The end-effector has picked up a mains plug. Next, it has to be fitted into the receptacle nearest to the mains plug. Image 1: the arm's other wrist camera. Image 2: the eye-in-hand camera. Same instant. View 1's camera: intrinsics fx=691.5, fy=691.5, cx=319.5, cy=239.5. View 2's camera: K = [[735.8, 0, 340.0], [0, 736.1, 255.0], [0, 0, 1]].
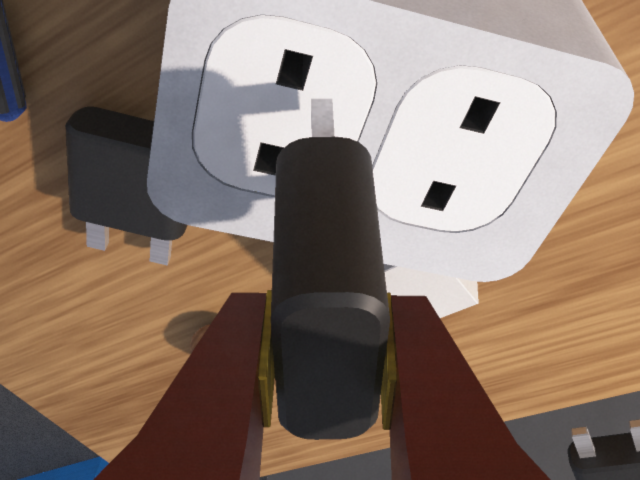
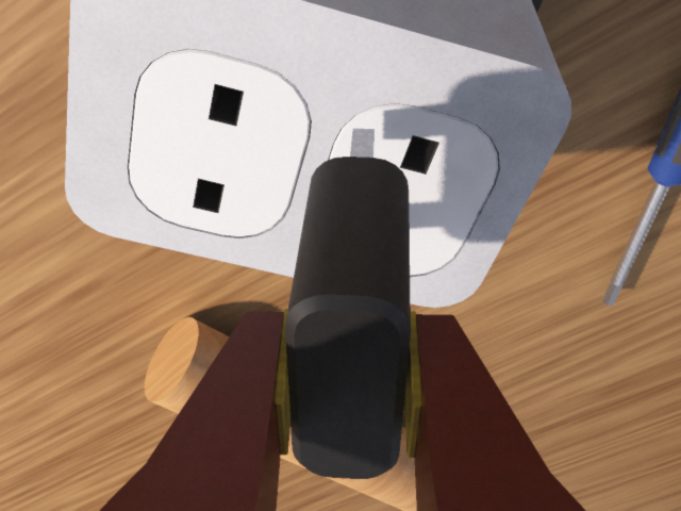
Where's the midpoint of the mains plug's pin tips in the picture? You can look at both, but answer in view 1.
(321, 156)
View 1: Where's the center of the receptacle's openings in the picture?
(281, 117)
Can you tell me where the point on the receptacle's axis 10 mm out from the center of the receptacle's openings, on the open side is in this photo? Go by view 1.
(278, 146)
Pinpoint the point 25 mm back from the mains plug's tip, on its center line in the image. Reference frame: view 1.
(324, 246)
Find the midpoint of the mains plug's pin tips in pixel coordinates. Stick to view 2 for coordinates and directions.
(362, 191)
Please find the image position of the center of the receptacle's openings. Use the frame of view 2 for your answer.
(401, 198)
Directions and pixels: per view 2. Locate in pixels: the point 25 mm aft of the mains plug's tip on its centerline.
(355, 275)
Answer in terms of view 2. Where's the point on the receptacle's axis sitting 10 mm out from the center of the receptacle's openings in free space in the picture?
(402, 229)
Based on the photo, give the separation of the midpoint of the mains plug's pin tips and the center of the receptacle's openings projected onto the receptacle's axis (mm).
5.6
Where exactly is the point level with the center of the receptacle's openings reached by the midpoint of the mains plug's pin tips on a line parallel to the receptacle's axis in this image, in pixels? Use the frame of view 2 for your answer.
(362, 175)
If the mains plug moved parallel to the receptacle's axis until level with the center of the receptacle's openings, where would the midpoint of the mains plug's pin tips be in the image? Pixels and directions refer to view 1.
(321, 140)
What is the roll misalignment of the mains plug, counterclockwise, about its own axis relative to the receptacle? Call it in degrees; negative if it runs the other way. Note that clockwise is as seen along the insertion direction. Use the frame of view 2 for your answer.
15
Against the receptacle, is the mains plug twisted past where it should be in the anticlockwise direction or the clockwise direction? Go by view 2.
anticlockwise
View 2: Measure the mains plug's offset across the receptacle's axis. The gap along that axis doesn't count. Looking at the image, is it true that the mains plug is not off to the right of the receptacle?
Yes
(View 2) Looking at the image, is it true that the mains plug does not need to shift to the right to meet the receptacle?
No
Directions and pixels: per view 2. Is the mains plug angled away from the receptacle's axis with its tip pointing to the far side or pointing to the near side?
far side
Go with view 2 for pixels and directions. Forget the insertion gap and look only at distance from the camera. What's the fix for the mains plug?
Move it away from the camera.
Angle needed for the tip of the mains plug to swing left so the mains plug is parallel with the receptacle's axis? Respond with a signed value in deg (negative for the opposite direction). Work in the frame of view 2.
1
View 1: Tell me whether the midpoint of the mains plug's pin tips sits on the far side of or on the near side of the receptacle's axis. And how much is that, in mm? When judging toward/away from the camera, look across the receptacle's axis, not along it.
5.1 mm to the far side
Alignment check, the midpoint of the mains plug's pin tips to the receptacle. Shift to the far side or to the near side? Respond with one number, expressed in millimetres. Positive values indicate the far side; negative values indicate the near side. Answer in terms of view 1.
-5.1
